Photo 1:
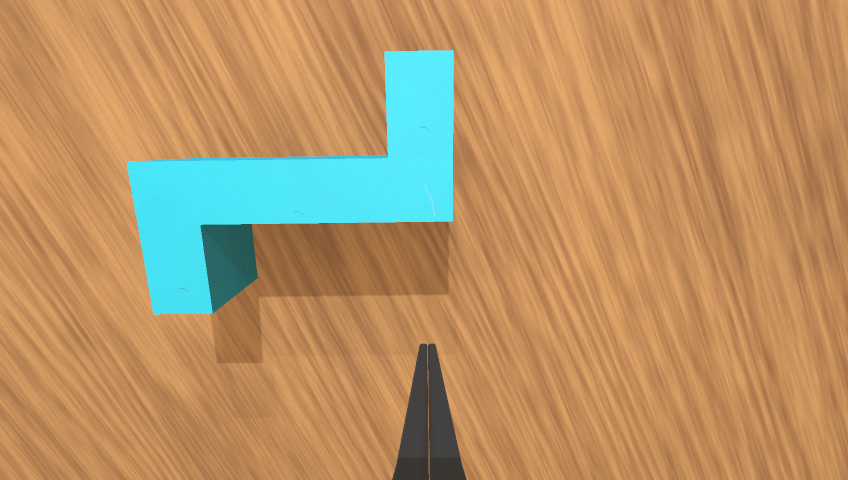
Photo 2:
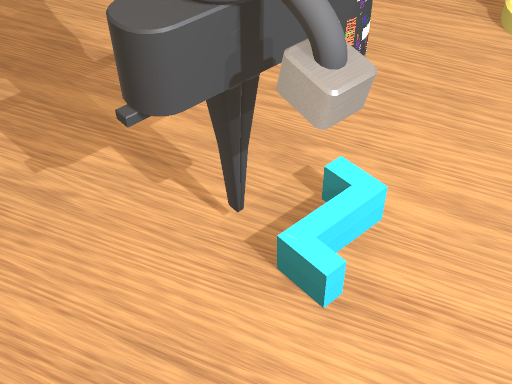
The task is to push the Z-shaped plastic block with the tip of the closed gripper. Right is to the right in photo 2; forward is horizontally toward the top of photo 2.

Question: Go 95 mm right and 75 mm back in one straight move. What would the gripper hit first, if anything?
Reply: The Z-shaped plastic block
